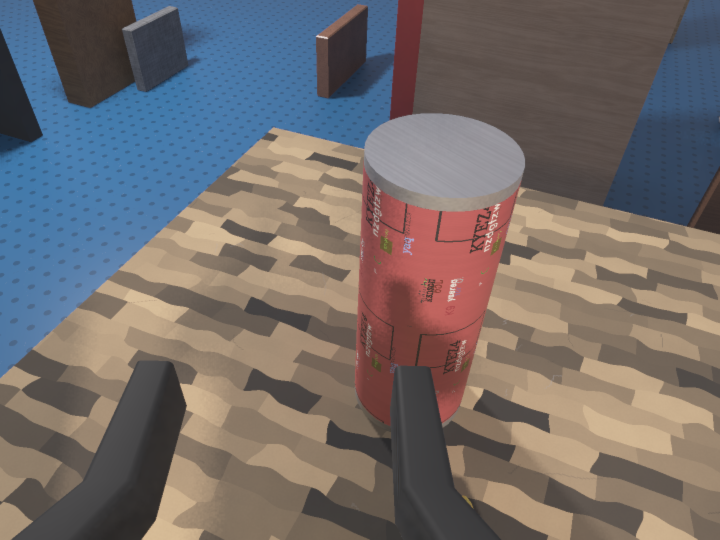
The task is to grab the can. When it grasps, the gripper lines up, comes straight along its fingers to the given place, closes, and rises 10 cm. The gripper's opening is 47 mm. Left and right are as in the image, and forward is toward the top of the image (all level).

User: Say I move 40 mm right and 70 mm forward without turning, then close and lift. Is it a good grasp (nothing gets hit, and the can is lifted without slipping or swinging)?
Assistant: No.
